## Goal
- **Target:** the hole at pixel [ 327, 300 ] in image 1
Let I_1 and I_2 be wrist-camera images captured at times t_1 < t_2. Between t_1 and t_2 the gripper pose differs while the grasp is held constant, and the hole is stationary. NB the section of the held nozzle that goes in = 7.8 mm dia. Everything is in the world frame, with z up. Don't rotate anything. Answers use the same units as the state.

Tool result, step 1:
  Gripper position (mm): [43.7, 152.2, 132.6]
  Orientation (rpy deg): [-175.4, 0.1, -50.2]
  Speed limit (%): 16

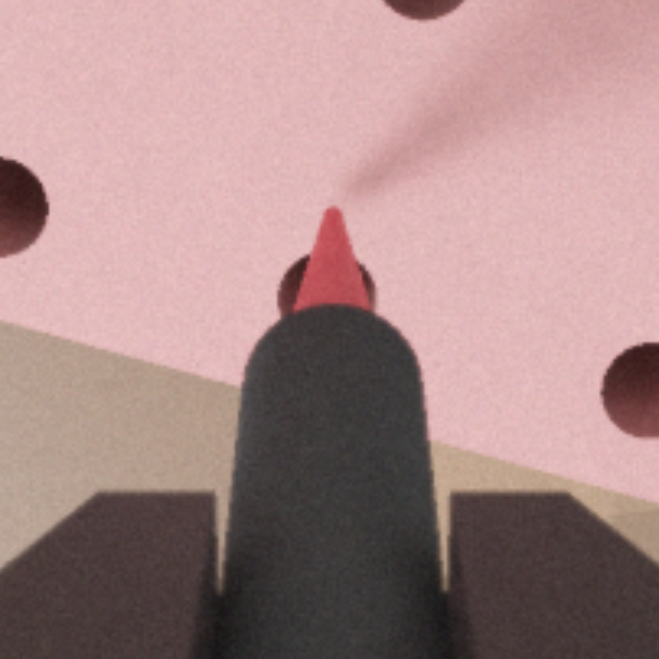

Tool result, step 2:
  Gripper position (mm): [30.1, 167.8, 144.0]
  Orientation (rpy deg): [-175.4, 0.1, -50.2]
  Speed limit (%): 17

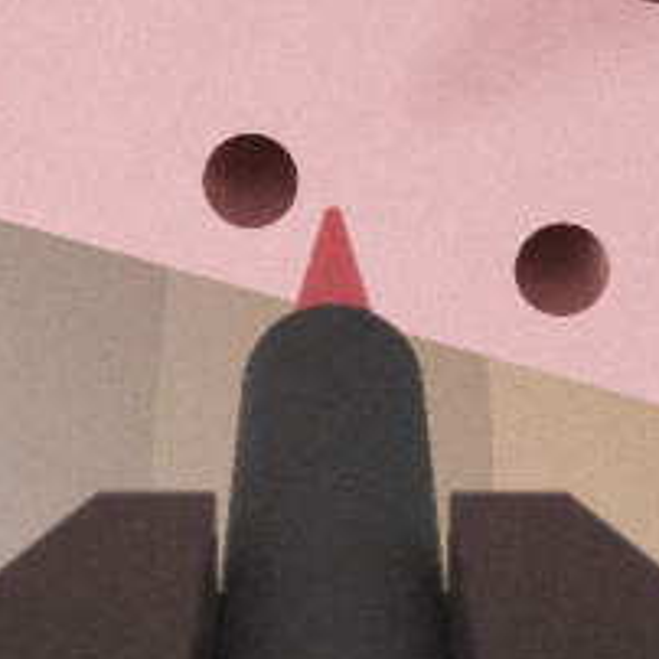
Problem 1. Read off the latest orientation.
[-175.4, 0.1, -50.2]
